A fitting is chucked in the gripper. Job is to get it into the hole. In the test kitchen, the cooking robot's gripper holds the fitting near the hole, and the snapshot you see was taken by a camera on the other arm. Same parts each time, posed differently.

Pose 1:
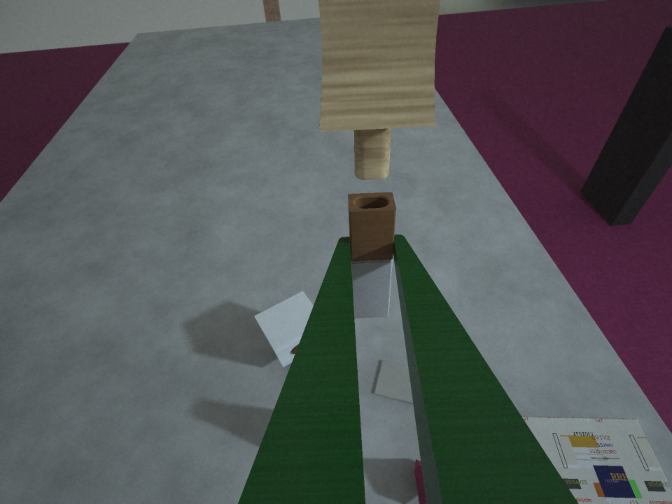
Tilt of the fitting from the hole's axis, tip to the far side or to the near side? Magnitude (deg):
0°
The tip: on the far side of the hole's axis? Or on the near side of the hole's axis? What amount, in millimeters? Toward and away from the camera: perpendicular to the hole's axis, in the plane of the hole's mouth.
0.0 mm
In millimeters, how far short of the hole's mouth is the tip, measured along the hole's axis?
10.1 mm

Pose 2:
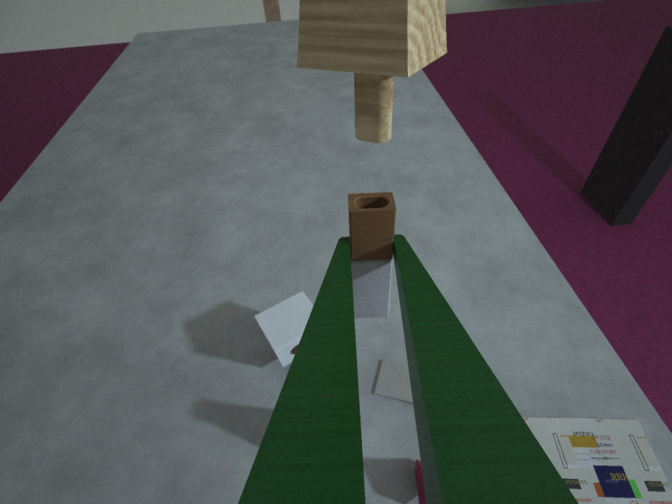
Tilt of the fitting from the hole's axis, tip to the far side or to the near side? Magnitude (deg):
near side, 3°
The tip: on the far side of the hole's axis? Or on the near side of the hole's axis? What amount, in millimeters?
near side, 1.9 mm
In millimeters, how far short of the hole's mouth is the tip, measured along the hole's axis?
23.1 mm

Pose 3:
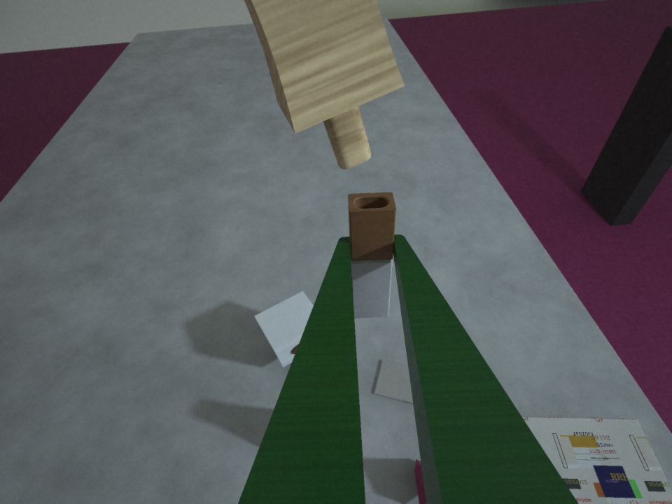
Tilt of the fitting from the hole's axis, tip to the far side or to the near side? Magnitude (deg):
far side, 2°
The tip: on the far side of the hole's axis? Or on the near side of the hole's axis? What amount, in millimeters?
near side, 0.3 mm
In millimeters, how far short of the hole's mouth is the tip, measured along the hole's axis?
15.2 mm

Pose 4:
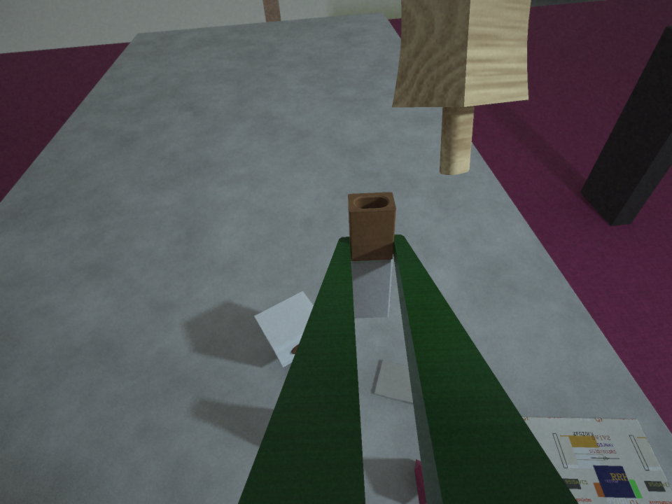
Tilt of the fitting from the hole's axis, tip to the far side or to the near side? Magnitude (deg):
near side, 17°
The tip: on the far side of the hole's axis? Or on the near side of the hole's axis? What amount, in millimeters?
far side, 7.8 mm
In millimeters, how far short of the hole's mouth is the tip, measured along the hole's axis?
8.4 mm

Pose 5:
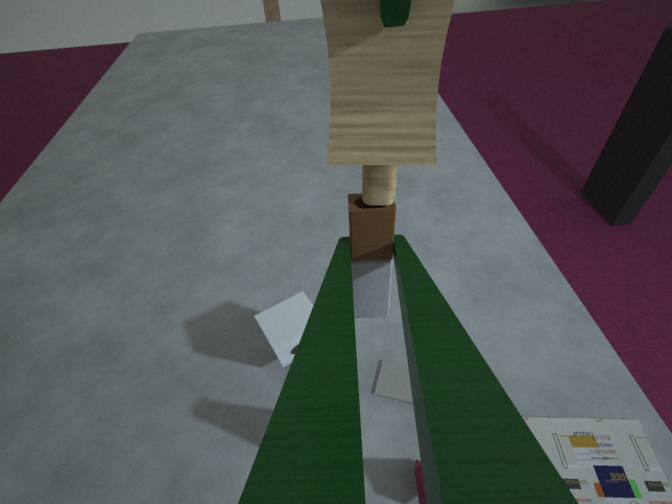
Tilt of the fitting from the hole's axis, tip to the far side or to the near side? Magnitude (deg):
far side, 1°
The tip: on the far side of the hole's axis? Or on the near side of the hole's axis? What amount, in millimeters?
far side, 0.2 mm
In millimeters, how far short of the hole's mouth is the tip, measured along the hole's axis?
0.5 mm

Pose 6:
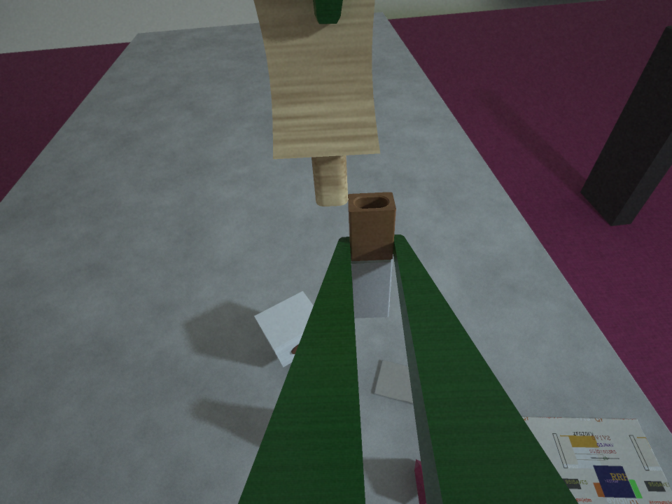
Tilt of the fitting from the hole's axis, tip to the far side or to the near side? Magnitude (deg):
near side, 7°
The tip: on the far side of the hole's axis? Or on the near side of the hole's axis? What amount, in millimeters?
near side, 0.3 mm
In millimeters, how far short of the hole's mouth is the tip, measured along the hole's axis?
0.5 mm

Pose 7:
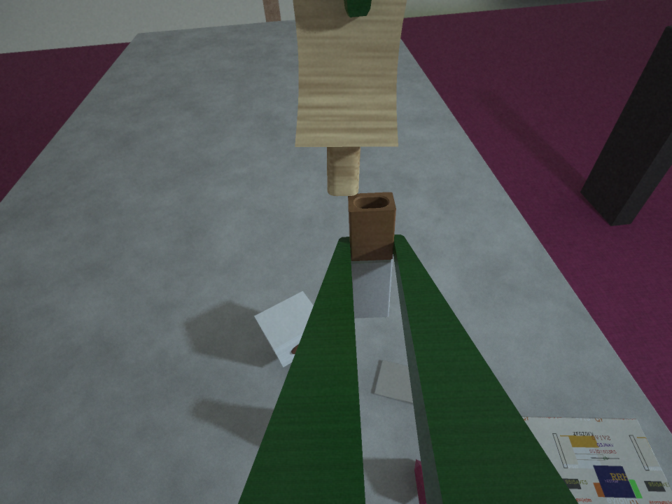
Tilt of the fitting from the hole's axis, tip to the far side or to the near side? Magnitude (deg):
near side, 6°
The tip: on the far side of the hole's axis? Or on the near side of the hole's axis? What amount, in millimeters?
far side, 5.3 mm
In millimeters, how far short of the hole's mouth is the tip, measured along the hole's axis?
0.6 mm

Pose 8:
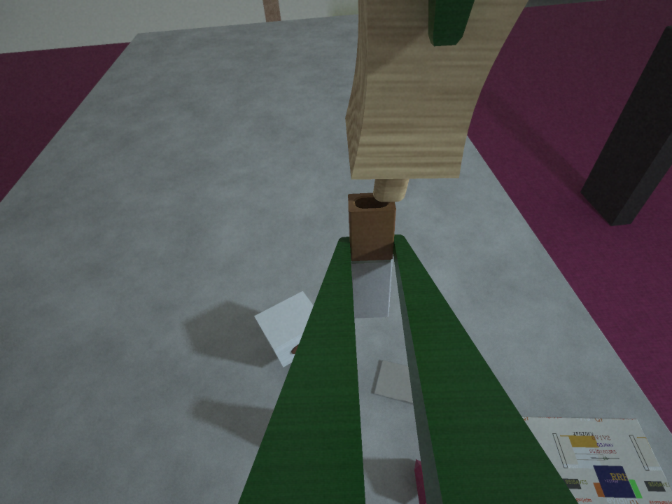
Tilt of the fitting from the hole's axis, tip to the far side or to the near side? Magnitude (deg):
far side, 14°
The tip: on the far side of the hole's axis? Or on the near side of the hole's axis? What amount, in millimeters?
far side, 2.5 mm
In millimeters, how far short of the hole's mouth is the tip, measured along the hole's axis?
1.1 mm
